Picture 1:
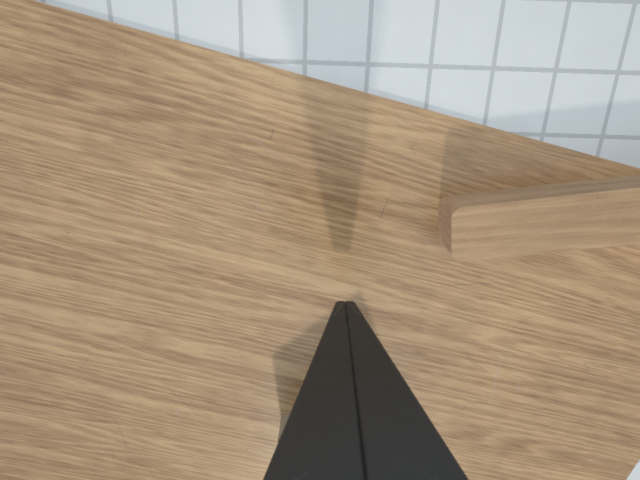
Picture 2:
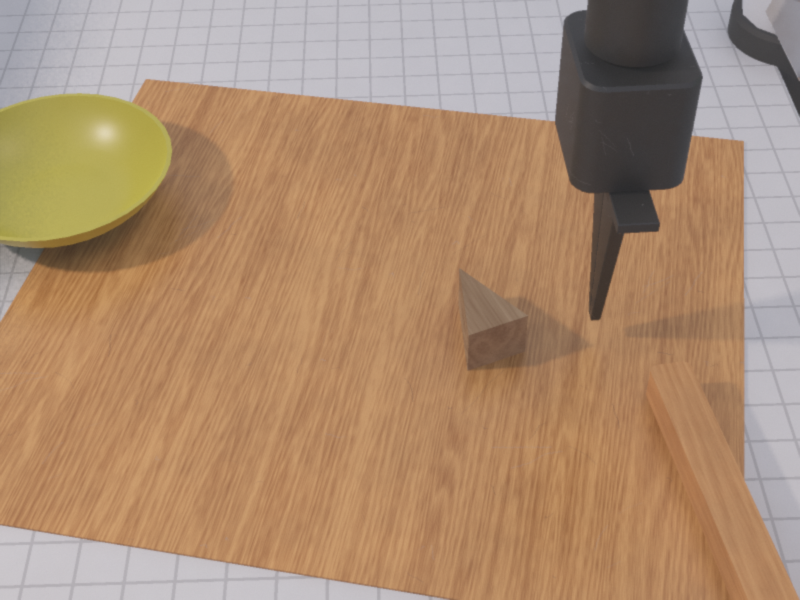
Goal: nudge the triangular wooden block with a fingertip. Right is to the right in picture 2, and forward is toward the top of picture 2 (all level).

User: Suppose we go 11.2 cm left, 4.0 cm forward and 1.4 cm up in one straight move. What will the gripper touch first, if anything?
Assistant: The triangular wooden block
